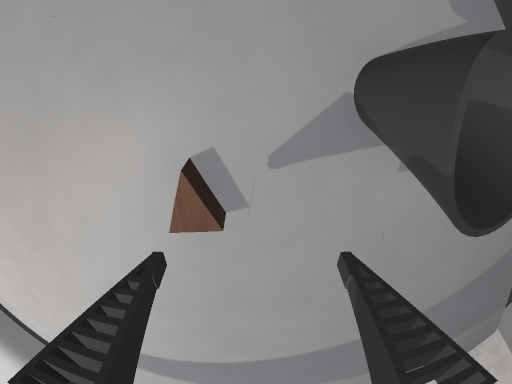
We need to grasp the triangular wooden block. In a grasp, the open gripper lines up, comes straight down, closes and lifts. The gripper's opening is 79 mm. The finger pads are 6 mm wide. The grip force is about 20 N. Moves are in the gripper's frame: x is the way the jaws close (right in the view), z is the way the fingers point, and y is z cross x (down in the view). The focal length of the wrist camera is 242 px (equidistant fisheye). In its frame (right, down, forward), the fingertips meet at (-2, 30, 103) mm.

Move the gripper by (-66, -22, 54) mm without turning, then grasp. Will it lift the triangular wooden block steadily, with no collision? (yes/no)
no

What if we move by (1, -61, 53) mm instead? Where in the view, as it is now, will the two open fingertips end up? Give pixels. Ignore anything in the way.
(181, 102) and (327, 103)

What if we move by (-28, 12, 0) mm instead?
(122, 271) and (276, 279)

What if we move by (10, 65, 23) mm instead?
(209, 302) and (322, 300)

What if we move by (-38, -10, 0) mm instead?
(91, 236) and (254, 244)
